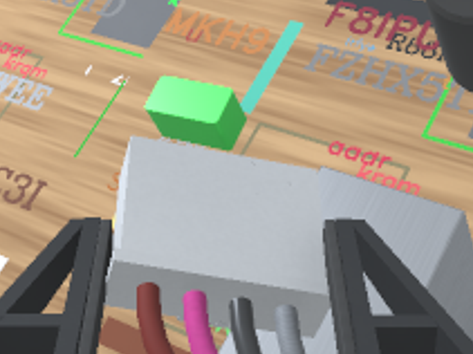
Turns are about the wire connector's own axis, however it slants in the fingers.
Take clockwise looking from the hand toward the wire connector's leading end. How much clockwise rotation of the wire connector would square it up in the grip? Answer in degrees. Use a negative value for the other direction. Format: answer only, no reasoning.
-14.1

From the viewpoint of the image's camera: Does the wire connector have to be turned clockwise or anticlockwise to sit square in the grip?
anticlockwise

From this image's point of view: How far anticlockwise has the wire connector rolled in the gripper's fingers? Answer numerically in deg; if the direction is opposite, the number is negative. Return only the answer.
-14.1

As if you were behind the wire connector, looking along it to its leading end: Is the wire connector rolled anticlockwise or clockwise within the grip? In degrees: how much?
clockwise, 14.1°
